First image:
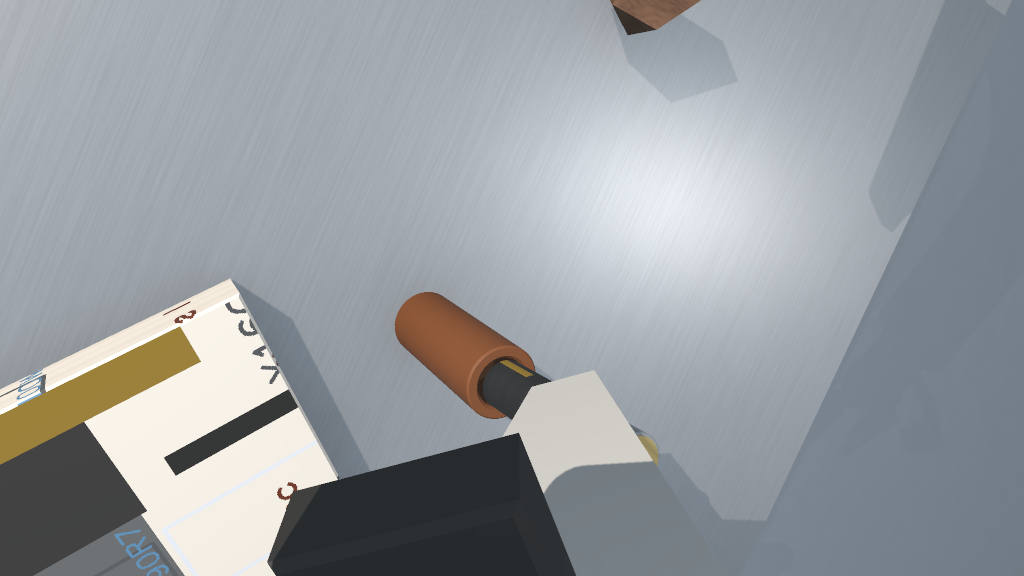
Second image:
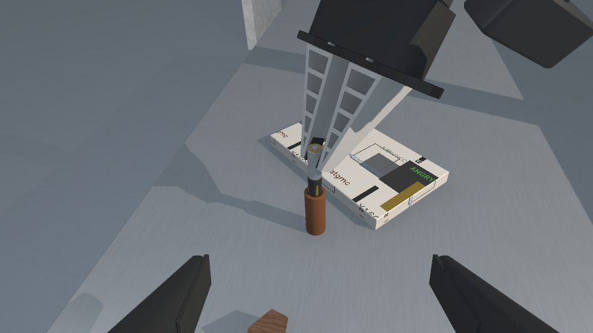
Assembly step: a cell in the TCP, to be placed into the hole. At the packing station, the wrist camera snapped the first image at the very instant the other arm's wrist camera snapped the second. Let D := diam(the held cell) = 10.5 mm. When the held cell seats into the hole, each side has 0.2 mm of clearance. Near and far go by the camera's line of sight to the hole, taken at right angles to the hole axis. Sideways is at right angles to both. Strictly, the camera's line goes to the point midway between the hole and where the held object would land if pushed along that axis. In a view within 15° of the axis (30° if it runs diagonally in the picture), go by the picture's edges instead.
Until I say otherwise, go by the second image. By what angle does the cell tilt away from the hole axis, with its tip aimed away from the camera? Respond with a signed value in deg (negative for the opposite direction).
4
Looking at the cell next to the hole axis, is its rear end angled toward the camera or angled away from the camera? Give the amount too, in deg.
Toward, 4°
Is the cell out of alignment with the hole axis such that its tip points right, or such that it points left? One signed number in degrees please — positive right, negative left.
-1
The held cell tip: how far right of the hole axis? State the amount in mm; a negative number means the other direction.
-0.1
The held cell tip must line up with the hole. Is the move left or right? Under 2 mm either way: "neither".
neither
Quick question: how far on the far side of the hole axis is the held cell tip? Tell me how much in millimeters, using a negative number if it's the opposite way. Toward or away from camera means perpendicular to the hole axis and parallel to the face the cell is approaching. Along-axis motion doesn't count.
-0.1
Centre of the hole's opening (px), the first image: (502, 383)
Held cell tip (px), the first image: (504, 383)
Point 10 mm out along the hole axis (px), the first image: (526, 401)
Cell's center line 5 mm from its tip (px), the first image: (516, 391)
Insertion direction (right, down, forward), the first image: [-0.48, -0.26, 0.84]
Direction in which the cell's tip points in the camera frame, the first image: [-0.48, -0.18, 0.86]
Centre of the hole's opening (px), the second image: (314, 191)
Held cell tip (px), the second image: (314, 191)
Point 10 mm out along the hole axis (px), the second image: (314, 181)
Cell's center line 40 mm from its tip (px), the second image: (315, 152)
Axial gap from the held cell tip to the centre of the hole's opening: 0.5 mm
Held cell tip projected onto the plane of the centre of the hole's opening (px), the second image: (314, 191)
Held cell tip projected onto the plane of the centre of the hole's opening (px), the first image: (503, 382)
